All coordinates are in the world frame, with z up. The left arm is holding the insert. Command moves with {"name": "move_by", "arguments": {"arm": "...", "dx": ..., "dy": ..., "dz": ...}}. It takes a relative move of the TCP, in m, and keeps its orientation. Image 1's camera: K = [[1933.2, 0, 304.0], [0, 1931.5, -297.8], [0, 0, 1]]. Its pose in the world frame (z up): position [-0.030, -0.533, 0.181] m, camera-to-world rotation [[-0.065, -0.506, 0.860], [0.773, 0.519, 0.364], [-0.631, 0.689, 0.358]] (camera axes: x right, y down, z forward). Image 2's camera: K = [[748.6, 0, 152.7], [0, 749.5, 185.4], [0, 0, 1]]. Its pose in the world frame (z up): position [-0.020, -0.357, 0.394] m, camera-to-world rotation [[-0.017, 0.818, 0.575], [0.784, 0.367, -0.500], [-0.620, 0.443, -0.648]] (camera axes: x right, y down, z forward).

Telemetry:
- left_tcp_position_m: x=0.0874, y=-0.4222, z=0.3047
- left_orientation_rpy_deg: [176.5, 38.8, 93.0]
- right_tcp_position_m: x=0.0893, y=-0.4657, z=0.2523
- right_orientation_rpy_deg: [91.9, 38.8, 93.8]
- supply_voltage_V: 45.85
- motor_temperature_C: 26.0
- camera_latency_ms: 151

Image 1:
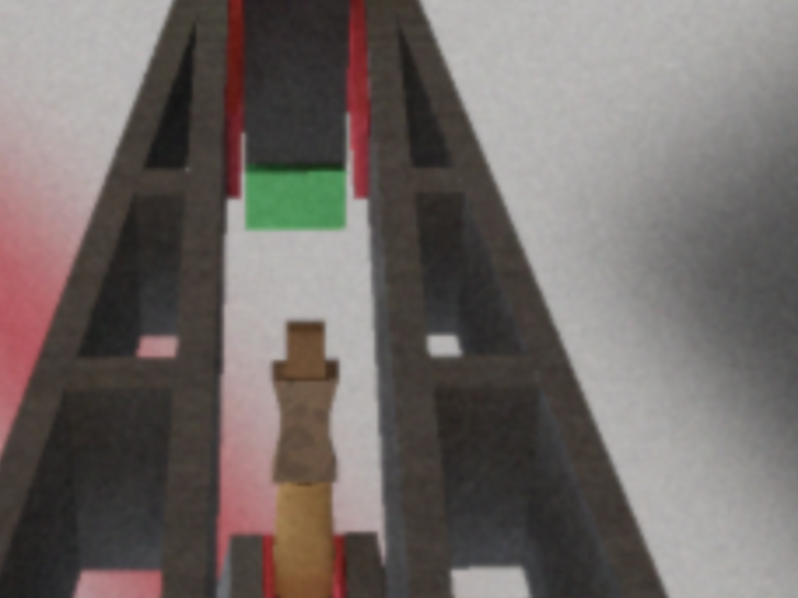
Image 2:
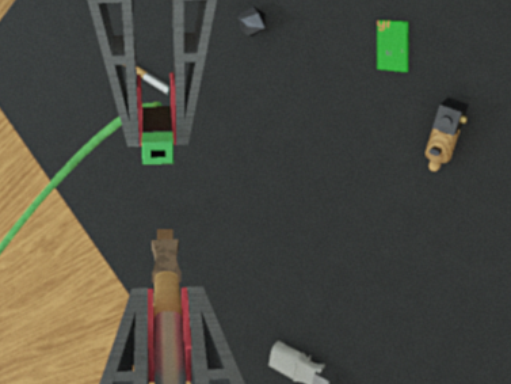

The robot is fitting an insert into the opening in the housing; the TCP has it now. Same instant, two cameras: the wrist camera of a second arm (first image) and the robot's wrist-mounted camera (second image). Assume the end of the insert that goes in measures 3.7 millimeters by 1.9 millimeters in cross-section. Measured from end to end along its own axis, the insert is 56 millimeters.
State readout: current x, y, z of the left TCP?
x=0.0874, y=-0.4222, z=0.3047

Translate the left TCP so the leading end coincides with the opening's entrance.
{"name": "move_by", "arguments": {"arm": "left", "dx": -0.0077, "dy": -0.0153, "dz": -0.0167}}

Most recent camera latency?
151 ms

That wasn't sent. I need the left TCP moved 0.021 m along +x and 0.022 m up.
{"name": "move_by", "arguments": {"arm": "left", "dx": 0.0210, "dy": 0.0000, "dz": 0.0220}}
